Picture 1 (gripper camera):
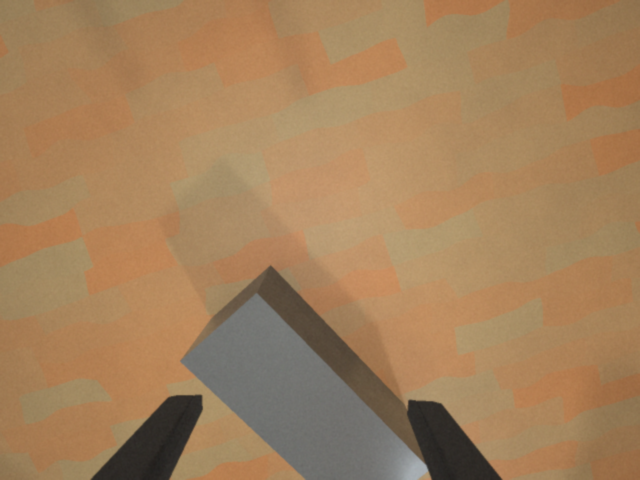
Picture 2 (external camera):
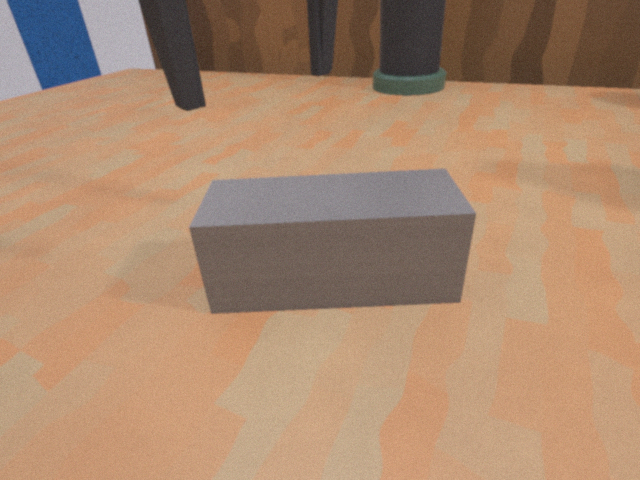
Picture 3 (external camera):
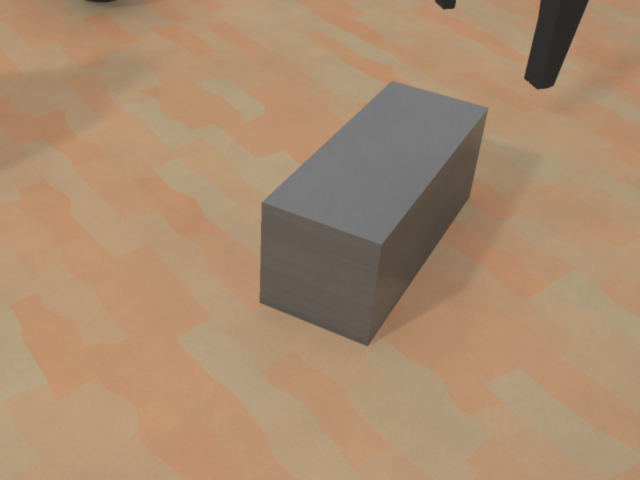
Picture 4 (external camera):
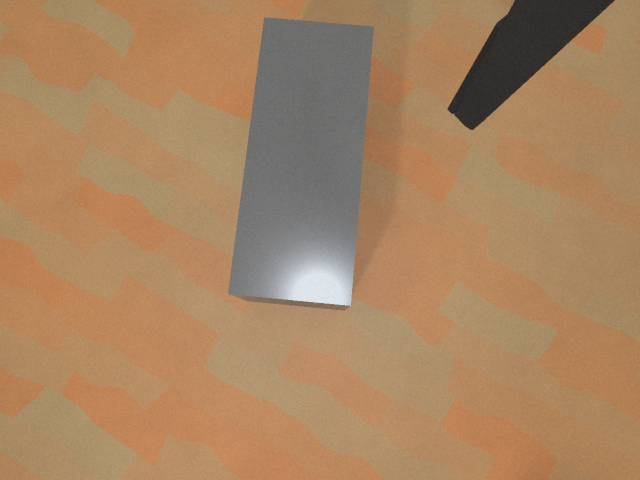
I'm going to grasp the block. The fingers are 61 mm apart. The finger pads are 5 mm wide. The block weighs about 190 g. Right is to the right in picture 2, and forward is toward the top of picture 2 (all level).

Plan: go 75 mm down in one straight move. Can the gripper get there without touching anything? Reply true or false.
false
